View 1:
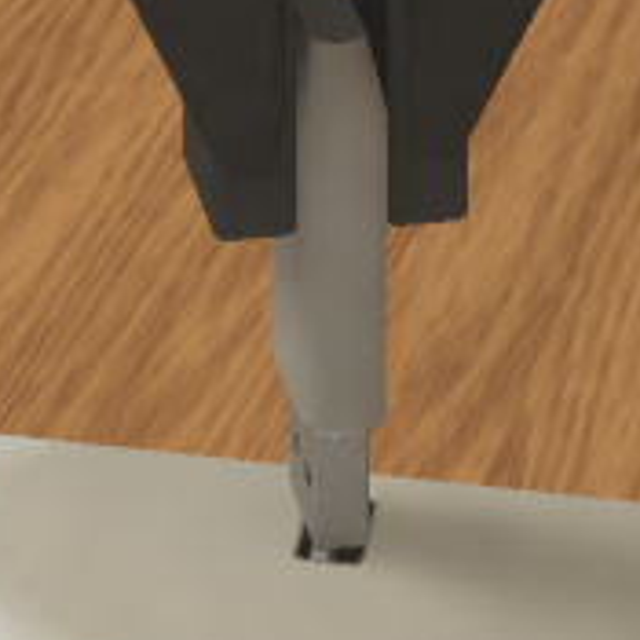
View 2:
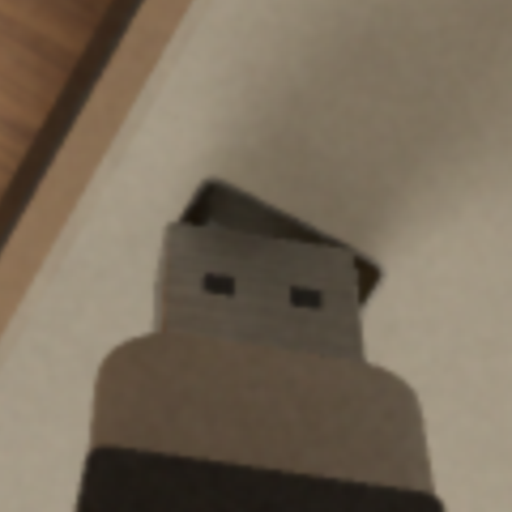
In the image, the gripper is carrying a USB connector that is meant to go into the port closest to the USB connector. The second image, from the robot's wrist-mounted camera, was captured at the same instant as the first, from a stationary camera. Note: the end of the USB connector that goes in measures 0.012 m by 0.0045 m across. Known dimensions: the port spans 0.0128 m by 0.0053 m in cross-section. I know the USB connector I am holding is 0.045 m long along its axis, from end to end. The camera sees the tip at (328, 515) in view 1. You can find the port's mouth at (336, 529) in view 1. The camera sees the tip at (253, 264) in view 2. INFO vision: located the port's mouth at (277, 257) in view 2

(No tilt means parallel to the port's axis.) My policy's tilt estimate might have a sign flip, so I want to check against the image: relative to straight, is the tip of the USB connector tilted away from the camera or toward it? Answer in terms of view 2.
The tip is tilted toward the camera.
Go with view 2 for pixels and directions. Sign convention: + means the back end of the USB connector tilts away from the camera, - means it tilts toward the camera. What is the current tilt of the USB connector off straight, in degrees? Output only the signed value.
+5
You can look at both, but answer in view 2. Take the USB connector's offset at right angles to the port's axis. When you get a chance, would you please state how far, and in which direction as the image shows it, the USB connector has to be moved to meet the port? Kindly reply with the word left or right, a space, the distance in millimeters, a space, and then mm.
right 1.5 mm
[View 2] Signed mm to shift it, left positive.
-1.5 mm
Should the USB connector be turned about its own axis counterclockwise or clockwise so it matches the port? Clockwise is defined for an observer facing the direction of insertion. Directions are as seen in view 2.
clockwise
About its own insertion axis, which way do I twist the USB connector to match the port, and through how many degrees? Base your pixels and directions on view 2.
Clockwise, through 18 degrees.
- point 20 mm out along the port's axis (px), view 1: (352, 306)
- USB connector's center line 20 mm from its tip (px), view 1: (328, 299)
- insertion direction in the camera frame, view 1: [-0.05, 0.90, 0.44]
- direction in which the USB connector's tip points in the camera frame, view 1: [0.02, 0.87, 0.50]
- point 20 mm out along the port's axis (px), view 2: (275, 465)
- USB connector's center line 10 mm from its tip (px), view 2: (257, 372)
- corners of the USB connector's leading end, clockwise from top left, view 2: (166, 218), (354, 248), (339, 309), (153, 280)
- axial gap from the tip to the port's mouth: 0.6 mm
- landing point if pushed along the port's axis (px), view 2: (254, 258)
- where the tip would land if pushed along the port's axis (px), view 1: (328, 522)
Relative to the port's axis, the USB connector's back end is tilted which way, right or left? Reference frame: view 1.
left
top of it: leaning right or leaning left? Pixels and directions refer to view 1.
left
